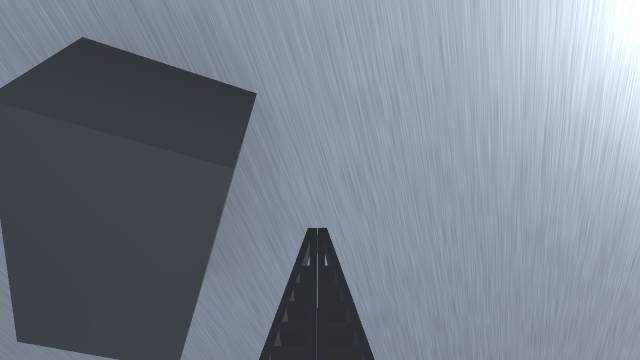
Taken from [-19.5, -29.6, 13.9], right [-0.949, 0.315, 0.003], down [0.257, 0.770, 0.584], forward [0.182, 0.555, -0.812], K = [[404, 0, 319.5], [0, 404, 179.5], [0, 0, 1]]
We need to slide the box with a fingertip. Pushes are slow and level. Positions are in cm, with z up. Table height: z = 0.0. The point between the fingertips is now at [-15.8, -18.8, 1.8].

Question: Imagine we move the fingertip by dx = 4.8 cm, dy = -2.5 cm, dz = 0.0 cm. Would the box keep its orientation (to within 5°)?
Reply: Yes.

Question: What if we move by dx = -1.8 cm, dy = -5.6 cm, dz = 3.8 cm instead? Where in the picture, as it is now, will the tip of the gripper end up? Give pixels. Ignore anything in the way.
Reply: [315, 163]

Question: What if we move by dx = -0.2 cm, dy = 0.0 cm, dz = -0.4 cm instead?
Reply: [322, 223]

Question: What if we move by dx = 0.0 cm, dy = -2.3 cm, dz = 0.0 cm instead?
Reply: [297, 189]

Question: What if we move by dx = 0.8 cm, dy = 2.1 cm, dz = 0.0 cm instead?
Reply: [315, 269]

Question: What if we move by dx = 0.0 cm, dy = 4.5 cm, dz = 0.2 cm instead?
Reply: [348, 303]

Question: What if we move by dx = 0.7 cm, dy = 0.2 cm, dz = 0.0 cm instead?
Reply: [303, 239]
